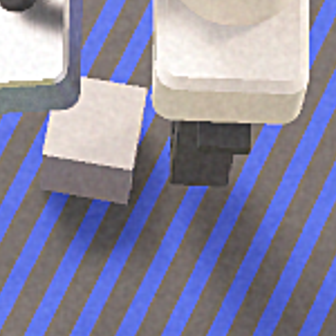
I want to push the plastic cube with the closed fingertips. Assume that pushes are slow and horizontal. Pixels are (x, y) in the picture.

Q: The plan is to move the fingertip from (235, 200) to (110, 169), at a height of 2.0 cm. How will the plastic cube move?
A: It slides, and turns clockwise by about 15° (seen from above).

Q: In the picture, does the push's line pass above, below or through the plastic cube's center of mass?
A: Below it

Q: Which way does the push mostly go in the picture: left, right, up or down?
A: left
